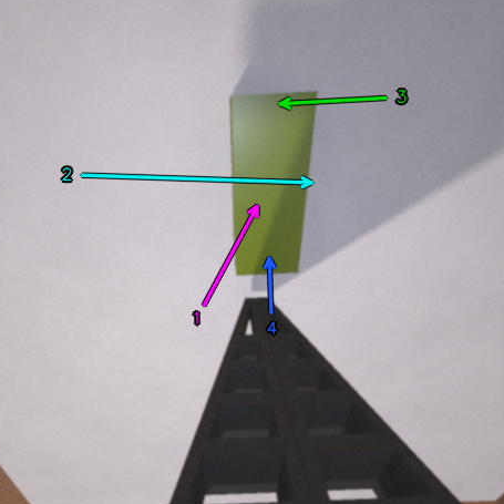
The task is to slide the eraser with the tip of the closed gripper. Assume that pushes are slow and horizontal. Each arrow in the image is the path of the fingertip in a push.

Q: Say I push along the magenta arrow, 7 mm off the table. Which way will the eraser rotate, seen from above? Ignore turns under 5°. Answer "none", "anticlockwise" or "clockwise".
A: anticlockwise
